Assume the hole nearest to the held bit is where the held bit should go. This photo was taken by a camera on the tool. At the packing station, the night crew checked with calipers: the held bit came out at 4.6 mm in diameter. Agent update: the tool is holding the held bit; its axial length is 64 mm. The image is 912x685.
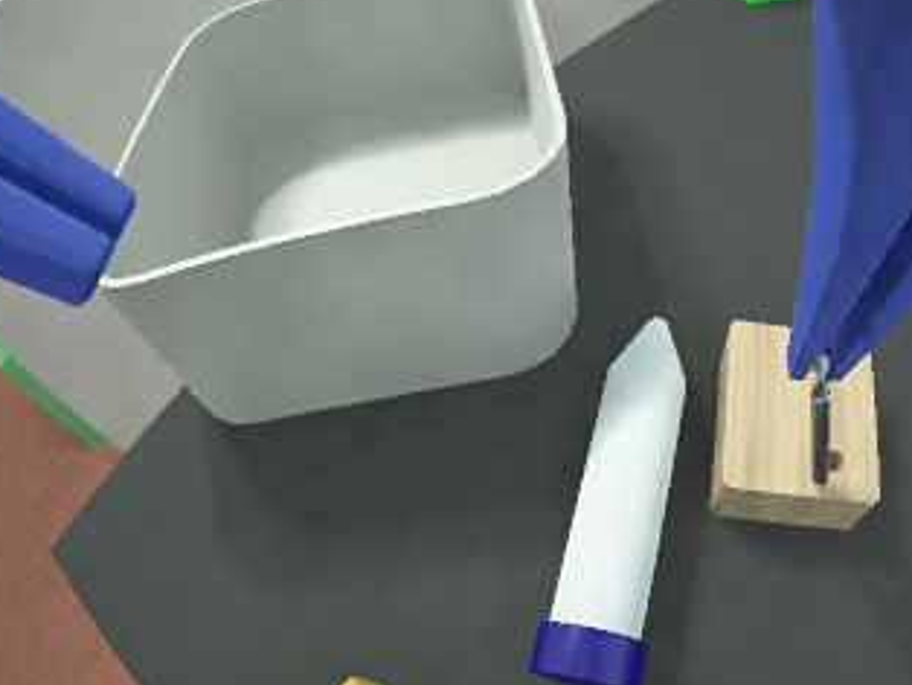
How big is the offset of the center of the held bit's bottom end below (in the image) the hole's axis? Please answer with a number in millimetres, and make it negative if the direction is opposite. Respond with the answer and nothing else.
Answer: +6
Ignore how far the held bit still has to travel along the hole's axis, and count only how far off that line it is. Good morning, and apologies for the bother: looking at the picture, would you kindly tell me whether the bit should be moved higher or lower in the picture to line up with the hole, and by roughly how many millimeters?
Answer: Higher, by 6 mm
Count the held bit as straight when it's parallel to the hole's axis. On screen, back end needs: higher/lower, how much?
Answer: Lower, 19°
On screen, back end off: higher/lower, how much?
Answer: Higher, 19°
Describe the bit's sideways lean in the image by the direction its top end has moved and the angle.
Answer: Left, 13°
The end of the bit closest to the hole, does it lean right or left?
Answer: It leans right.
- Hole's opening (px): (832, 460)
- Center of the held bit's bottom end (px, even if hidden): (820, 479)
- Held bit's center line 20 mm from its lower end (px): (820, 422)
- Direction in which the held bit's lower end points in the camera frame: [0.23, 0.71, 0.66]
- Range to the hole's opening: 17.2 cm
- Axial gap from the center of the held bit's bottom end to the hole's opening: 2 mm
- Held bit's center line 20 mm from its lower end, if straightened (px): (845, 444)
